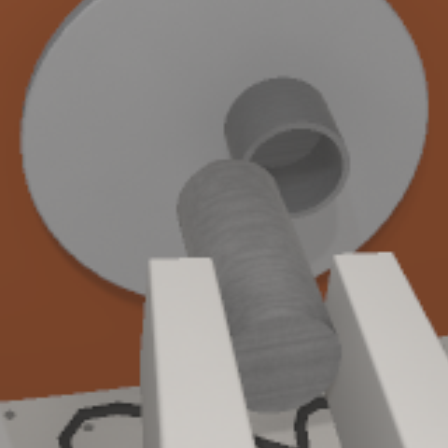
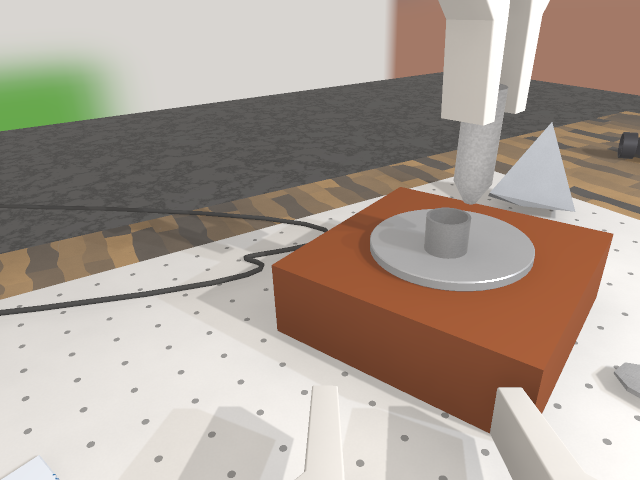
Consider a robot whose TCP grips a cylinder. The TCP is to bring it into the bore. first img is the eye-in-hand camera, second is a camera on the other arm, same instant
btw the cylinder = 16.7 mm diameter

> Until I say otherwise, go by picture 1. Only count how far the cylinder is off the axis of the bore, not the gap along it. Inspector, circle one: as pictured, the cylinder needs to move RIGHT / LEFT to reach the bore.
Right
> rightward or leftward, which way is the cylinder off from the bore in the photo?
leftward
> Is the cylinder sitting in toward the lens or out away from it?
in
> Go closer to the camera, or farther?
Farther.
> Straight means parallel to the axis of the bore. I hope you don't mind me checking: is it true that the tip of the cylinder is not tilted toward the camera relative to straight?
Yes
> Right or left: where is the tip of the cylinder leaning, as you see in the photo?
left
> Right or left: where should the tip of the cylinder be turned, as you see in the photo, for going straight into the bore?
right
